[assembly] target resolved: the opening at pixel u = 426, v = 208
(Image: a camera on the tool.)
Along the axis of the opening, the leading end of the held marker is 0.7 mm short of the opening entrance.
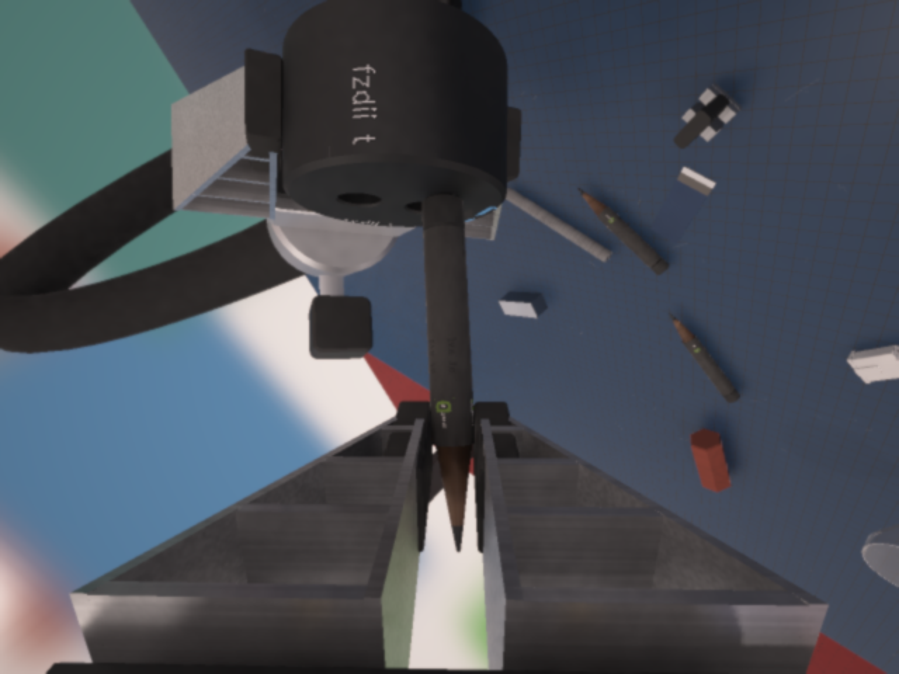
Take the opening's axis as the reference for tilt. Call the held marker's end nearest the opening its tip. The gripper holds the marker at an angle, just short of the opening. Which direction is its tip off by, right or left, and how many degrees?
Left, 2.6 degrees
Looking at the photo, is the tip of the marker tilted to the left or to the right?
To the left.
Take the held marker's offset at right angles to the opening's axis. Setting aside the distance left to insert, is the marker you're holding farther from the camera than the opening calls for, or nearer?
Nearer
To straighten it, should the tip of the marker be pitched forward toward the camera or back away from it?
The tip should be pitched forward toward the camera.
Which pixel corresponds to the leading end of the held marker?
[442, 199]
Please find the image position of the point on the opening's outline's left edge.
[405, 207]
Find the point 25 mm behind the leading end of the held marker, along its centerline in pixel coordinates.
[446, 290]
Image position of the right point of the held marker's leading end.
[459, 199]
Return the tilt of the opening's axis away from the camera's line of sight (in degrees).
74.2
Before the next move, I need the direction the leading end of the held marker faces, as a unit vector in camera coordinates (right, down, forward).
[-0.05, -1.00, 0.09]
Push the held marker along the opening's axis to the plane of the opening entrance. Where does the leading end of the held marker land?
[442, 197]
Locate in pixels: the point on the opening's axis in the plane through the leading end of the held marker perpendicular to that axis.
[426, 210]
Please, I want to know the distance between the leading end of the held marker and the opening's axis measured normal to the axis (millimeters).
11.6
